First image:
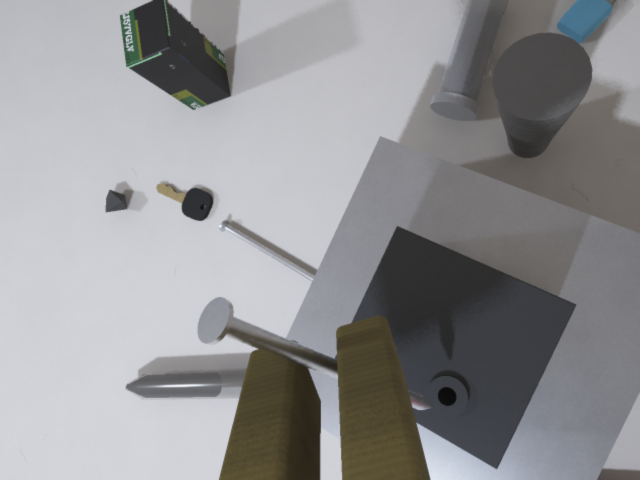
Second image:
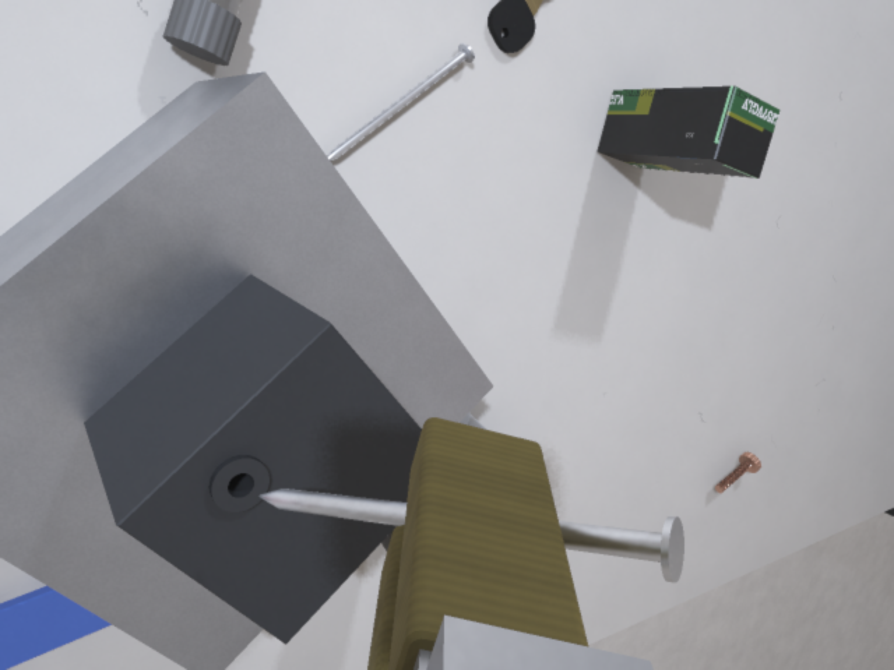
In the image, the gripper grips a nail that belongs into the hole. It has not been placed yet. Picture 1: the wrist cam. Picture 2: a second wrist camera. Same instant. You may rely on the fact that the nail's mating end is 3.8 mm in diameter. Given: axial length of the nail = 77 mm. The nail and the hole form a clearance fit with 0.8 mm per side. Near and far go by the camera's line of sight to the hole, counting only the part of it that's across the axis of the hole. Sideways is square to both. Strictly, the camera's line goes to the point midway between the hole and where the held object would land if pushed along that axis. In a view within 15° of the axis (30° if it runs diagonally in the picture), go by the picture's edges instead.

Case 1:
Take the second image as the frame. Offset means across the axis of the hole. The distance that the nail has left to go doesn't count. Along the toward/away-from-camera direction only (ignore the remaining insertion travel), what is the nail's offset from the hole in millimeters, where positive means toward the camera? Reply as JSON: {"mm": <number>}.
{"mm": 2.8}
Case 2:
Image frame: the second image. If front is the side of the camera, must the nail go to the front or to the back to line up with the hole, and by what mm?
To the back, 2.8 mm.
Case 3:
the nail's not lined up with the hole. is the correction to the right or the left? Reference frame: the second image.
to the left
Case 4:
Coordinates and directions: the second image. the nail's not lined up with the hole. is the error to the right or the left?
to the right
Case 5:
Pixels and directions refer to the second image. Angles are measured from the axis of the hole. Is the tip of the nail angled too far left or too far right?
Too far left
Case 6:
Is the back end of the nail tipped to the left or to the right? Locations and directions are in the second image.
right
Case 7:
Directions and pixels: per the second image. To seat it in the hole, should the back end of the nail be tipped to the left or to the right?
left
